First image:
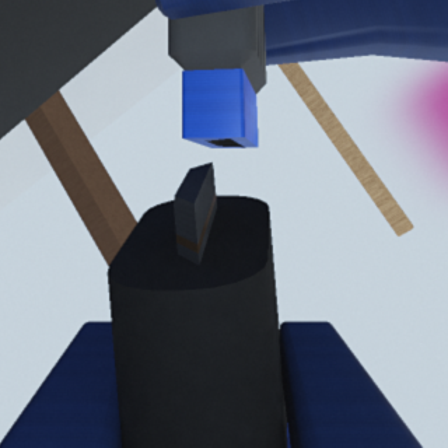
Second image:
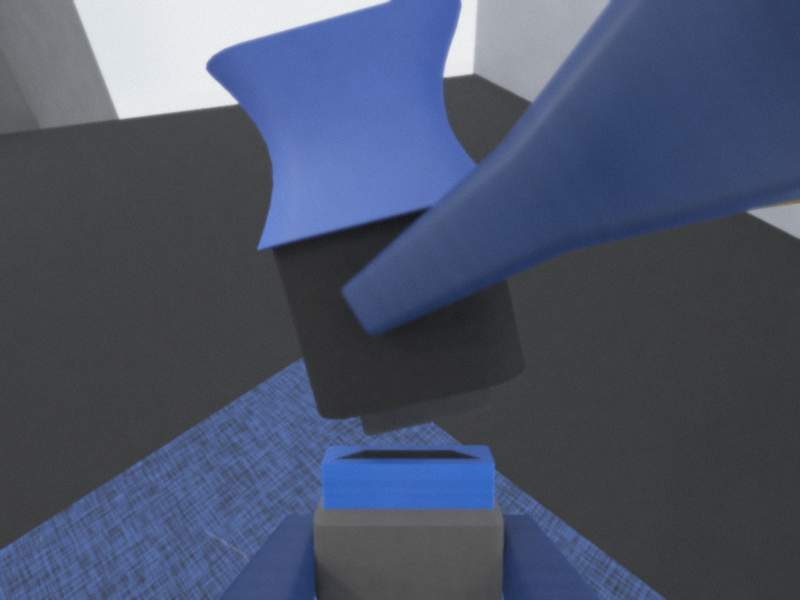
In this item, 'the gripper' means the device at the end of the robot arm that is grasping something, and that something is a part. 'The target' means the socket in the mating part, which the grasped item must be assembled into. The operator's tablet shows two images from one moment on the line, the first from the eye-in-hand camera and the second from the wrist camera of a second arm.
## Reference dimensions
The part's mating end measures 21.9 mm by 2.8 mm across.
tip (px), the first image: (193, 180)
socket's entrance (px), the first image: (225, 143)
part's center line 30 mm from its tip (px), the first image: (214, 427)
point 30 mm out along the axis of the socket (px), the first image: (231, 404)
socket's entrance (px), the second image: (407, 454)
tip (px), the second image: (429, 419)
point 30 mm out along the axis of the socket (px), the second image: (406, 268)
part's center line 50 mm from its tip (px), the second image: (354, 117)
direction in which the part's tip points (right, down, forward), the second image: [0.24, 0.96, 0.14]
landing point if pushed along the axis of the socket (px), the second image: (429, 445)
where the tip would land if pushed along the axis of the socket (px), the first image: (192, 142)
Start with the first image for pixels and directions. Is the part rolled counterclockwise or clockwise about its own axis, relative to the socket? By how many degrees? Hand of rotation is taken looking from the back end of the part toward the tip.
clockwise, 1°
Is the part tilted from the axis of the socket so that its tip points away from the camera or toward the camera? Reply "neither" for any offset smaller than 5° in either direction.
toward
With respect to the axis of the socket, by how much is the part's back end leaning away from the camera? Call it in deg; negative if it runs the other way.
+13
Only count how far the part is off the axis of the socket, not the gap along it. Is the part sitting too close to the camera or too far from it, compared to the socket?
Too close
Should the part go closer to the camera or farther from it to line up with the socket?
Farther
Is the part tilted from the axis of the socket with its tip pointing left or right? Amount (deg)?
left, 4°
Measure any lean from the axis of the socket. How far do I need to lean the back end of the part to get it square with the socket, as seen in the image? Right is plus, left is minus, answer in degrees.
-4°
